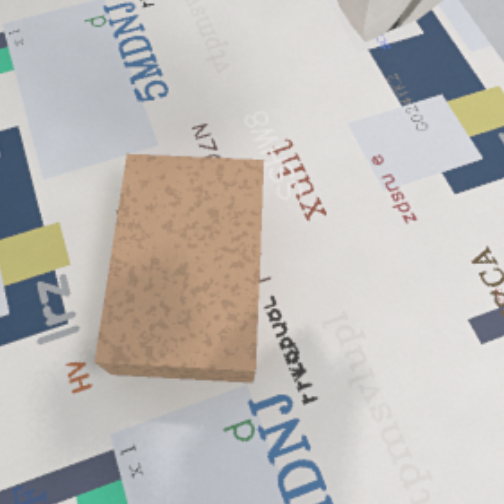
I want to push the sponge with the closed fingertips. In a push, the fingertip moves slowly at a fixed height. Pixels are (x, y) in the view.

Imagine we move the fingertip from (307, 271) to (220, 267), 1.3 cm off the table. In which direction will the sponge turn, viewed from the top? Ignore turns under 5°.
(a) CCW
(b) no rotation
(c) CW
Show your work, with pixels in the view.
In the view, it goes mostly left.
The center of mass is at (188, 265).
The push's line passes through the center of mass.
Pushing left, through the center of mass, slides it with almost no turn.
Answer: b
